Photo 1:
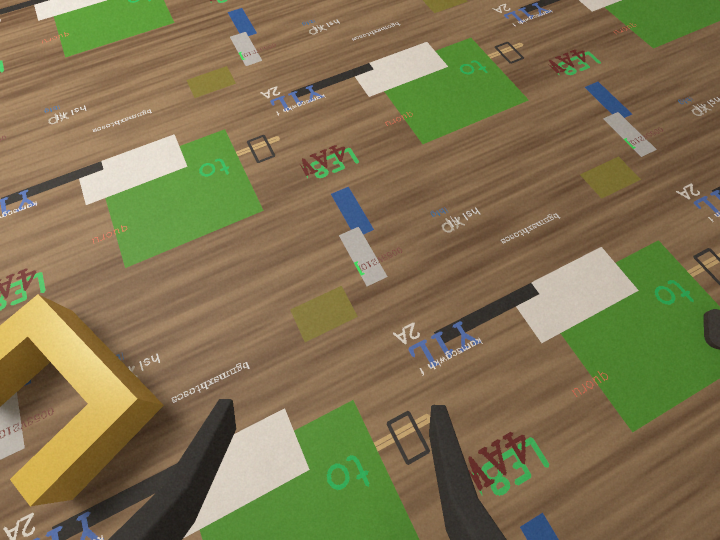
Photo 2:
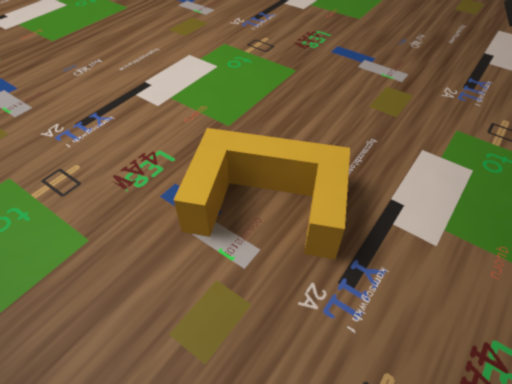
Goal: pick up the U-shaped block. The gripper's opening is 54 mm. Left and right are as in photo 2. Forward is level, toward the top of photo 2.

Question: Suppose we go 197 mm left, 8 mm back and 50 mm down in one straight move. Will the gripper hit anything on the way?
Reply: No
